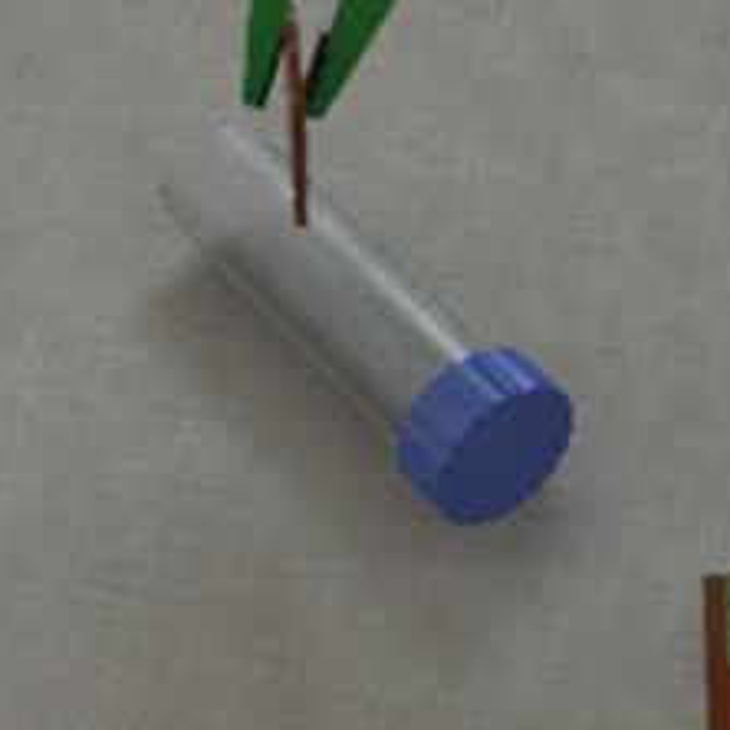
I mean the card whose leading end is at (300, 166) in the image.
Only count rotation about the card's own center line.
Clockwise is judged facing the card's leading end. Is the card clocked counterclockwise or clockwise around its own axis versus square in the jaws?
counterclockwise
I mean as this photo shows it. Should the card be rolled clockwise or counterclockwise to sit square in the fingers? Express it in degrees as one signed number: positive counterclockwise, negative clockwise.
-16
